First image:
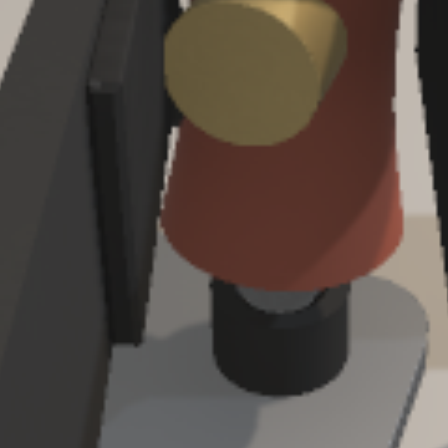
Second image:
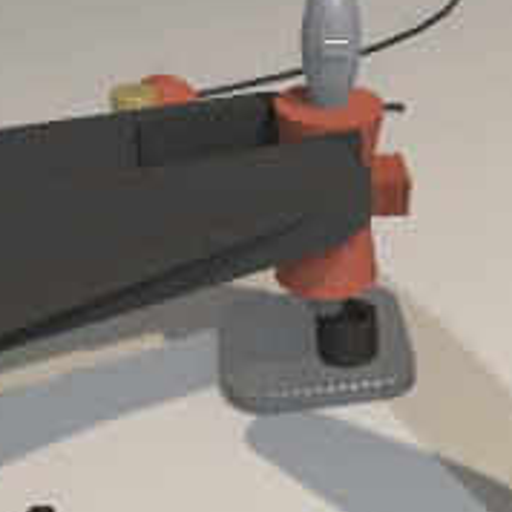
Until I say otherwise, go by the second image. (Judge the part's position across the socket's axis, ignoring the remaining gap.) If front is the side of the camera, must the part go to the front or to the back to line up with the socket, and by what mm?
To the back, 1 mm.

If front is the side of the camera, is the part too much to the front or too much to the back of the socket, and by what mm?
Too much to the front, 1 mm.

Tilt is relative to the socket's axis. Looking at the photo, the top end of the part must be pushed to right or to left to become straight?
left

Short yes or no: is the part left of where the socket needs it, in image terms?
Yes

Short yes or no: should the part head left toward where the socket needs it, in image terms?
No

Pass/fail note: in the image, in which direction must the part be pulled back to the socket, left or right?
Right
